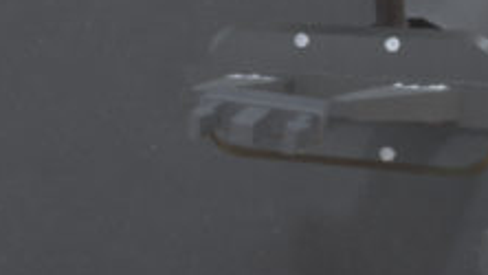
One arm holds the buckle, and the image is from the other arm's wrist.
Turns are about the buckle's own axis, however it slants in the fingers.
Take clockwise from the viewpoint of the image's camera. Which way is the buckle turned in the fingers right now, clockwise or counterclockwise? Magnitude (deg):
clockwise, 5°
